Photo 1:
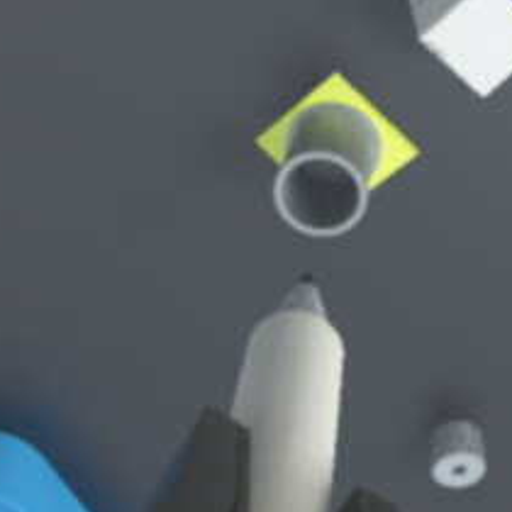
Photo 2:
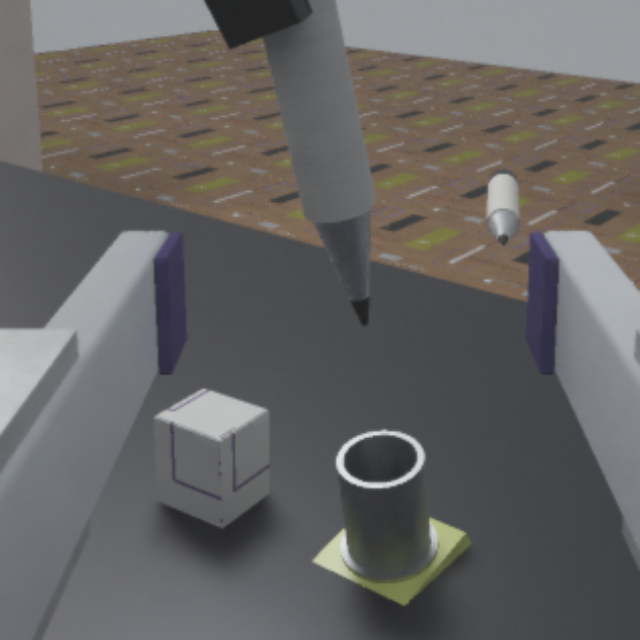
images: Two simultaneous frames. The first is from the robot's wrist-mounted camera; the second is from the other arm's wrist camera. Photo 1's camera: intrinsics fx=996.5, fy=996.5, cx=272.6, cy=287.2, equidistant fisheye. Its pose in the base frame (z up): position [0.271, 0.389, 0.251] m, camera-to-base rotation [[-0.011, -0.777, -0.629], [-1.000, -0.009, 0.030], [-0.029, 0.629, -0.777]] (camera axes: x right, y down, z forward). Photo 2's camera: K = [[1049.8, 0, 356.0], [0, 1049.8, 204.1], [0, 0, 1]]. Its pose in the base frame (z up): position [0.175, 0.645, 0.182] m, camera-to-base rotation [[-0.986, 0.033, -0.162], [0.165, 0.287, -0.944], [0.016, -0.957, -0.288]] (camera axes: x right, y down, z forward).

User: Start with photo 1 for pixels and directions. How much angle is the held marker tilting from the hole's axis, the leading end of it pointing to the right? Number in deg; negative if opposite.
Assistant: -2

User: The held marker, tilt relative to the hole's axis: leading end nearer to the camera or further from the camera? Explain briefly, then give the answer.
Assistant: Leading end at (307, 277)
50 mm back along its center line: (288, 391)
If it were straight, that would be at (274, 410)
The difference has a component of 20.5 px nearer to the camera
At about 4.12 px/mm, that's 20.5 / 4.12 = 5.0 mm
Its rear end leans asin(5.0 / 50) = 6° that way, so its leading end points further from the camera
Answer: Further
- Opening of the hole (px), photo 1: (320, 194)
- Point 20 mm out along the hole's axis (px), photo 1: (311, 229)
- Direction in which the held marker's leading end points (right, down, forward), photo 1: [0.10, -0.44, 0.89]
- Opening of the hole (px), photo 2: (380, 458)
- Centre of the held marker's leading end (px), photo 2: (365, 324)
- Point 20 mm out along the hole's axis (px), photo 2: (374, 400)
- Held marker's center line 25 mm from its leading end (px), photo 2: (347, 241)
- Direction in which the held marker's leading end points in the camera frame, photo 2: [0.19, 0.90, 0.38]
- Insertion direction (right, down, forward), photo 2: [0.09, 0.90, 0.42]
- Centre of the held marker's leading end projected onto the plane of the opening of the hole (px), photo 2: (378, 453)
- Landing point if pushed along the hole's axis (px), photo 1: (328, 195)

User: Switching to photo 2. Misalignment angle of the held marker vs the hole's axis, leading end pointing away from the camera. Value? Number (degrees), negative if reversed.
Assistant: -2

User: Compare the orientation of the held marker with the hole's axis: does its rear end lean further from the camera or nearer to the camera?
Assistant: Further
